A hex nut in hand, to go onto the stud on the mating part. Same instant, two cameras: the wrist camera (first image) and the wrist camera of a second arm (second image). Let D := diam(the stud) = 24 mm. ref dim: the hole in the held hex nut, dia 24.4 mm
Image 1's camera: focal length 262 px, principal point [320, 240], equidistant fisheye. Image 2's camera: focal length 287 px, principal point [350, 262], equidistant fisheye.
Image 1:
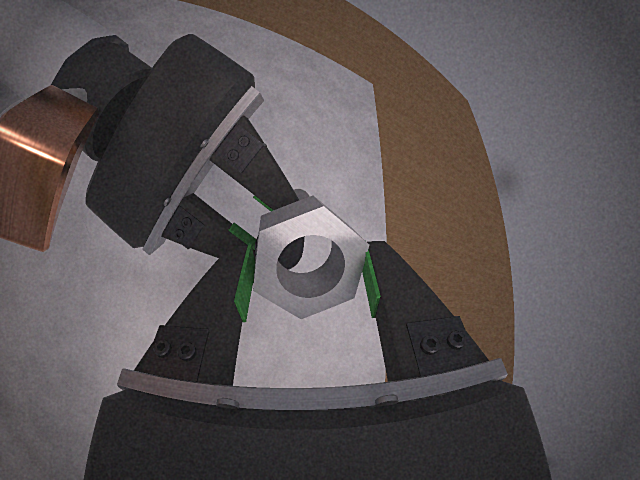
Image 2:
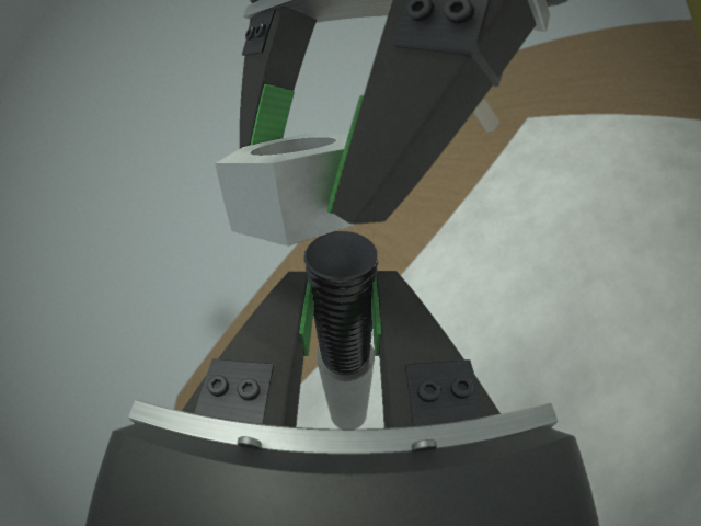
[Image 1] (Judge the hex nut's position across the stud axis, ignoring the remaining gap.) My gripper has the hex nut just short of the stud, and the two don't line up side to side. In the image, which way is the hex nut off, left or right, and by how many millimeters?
Right, 10.4 mm
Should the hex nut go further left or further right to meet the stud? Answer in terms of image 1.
left
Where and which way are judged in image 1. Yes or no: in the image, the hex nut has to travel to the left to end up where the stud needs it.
Yes
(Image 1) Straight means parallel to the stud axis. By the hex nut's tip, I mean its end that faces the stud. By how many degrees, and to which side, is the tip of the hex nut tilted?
10° to the left
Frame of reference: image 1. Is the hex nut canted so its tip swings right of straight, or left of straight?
Left
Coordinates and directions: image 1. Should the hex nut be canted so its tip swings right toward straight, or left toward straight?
Right
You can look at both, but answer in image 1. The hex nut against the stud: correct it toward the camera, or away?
away
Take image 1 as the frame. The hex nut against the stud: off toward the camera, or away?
toward the camera
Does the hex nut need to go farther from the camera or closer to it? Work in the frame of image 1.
Farther from the camera, by 8.0 mm.
